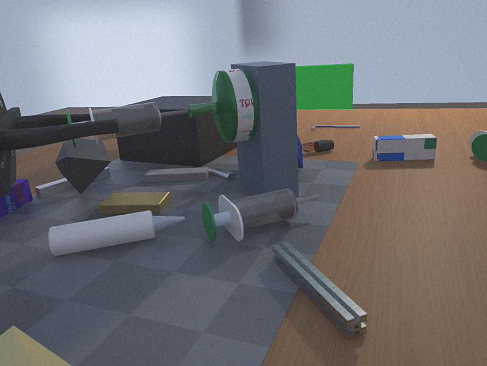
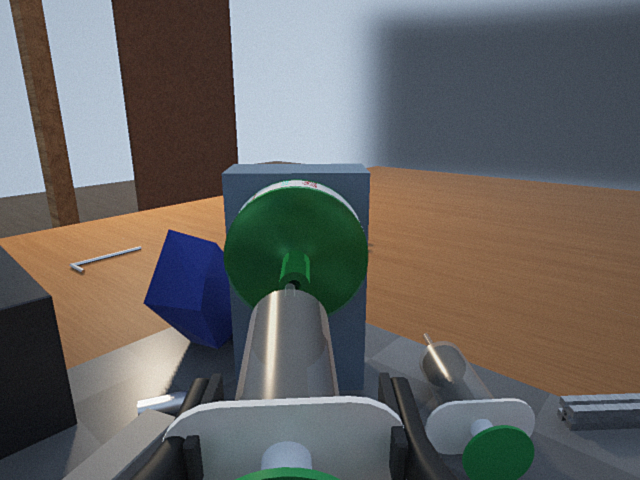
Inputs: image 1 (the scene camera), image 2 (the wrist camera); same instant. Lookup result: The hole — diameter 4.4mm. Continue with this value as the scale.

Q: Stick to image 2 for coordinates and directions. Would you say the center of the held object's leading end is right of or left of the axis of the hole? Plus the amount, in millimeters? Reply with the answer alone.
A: 1.4 mm left

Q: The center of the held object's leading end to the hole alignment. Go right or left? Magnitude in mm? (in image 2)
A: 1.4 mm right

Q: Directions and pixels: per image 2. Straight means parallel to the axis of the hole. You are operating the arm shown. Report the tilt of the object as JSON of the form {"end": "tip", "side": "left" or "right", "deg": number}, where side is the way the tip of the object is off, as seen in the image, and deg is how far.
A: {"end": "tip", "side": "left", "deg": 2}

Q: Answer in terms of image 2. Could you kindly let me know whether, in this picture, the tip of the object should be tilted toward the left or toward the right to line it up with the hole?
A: The tip should be tilted toward the right.

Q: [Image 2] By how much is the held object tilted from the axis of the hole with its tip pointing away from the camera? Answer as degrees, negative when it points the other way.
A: -1
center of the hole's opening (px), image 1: (190, 111)
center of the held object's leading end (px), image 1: (187, 111)
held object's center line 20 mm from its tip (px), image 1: (162, 115)
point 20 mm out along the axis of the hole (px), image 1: (164, 114)
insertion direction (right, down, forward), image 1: [0.94, -0.17, 0.30]
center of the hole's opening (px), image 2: (294, 286)
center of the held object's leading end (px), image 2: (290, 287)
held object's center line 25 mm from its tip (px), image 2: (289, 326)
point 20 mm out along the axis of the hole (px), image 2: (292, 313)
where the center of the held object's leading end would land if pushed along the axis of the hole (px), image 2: (290, 285)
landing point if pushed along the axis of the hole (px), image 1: (189, 111)

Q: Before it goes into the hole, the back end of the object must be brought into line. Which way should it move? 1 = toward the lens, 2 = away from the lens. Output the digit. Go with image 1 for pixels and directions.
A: 2

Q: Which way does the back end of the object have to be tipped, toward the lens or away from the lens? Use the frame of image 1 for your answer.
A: Away from the lens

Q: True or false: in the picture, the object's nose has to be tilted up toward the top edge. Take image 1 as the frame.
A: False
